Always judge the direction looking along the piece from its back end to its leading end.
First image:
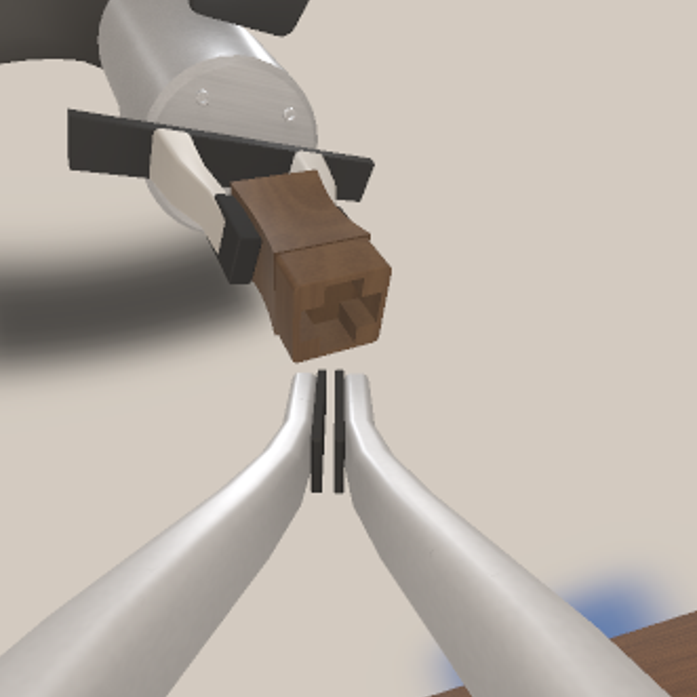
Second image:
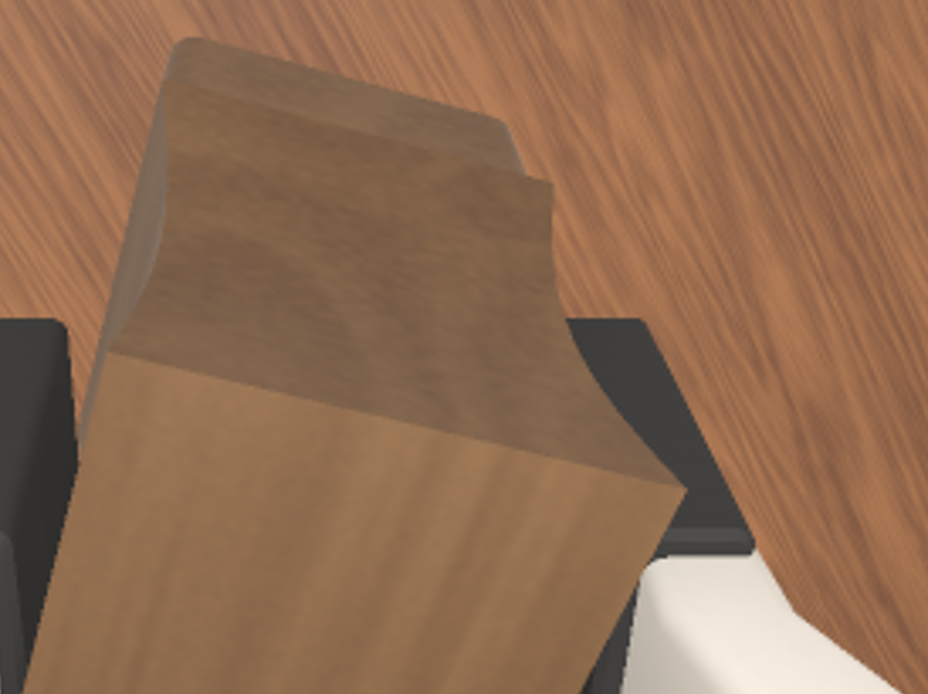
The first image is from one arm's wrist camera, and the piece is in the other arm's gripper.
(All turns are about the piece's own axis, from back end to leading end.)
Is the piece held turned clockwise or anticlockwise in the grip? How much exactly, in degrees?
Clockwise, 15°
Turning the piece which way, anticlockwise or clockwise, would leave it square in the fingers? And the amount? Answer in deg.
Anticlockwise, 15°
